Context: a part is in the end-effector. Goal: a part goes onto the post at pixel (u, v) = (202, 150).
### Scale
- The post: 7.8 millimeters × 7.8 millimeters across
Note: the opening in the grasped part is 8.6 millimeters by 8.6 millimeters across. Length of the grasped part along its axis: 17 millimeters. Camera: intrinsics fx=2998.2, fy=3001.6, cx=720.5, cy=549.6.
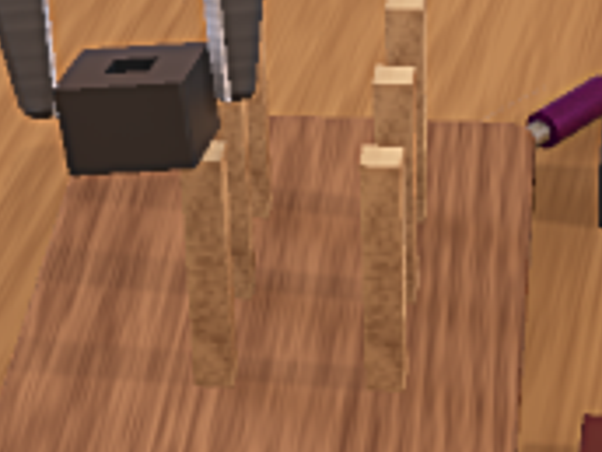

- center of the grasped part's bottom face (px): (146, 151)
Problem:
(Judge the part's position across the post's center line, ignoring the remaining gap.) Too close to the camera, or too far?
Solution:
Too close.
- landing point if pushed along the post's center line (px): (147, 167)
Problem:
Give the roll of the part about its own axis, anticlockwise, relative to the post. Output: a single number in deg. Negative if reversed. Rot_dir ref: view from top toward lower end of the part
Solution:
-4
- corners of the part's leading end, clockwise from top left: (97, 133), (222, 126), (196, 169), (67, 177)
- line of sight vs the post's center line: 62°
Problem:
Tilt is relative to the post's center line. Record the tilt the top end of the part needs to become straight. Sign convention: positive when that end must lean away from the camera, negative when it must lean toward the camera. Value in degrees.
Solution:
-10°
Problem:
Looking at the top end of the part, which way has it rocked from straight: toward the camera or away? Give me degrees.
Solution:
Away from the camera, 10°
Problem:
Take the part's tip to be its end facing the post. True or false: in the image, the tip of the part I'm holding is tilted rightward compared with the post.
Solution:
True
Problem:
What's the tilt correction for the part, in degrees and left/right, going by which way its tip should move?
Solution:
5° left
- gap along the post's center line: 3.4 mm
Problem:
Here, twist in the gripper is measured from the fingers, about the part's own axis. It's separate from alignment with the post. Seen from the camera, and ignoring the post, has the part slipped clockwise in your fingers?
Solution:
Yes
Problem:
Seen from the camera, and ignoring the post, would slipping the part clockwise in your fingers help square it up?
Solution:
No
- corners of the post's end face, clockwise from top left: (184, 140), (225, 141), (220, 160), (179, 159)
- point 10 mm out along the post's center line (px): (199, 103)
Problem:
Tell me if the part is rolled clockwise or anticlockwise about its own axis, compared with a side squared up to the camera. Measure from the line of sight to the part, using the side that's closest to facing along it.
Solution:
clockwise
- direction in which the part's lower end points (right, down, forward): [0.08, 0.89, 0.45]
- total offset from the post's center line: 11.9 mm
